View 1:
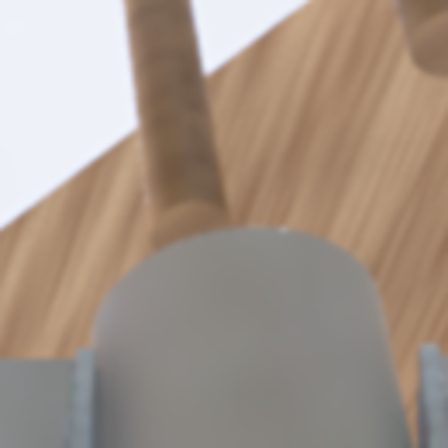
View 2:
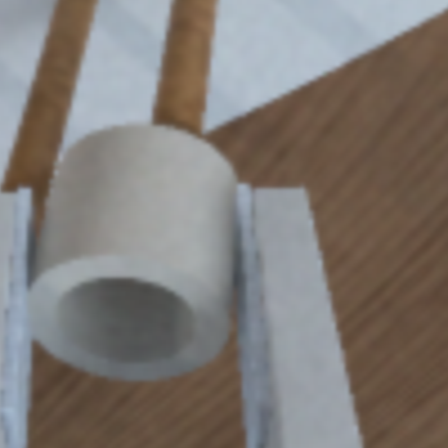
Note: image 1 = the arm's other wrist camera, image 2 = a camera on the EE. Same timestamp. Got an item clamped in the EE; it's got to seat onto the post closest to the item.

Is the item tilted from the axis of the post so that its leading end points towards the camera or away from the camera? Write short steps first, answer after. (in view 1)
If it were straight, the item would be seen about 51° from end-on
It's seen about 54° from end-on
Its back end leans 54 - 51 = 3° away from the camera, so its leading end points towards the camera
Answer: towards
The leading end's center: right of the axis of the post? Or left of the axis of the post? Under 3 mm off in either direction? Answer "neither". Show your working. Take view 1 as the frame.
Leading end at (236, 325), post at (191, 232)
Gap along the axis ≈ 9.1 mm
Pushed straight on, it lands at (220, 228)
Its miss has a component of 30.0 px right
Scale that way ≈ 12.46 px/mm
Offset = 30.0 / 12.46 = 2.4 mm
Answer: neither
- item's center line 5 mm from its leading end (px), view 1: (245, 386)
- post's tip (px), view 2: (174, 138)
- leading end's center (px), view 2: (146, 188)
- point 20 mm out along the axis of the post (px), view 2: (155, 258)
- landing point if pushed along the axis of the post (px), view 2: (155, 136)
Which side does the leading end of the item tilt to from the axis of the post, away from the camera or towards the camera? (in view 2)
away
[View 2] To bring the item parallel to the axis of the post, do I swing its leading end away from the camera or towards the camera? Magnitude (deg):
towards, 3 degrees
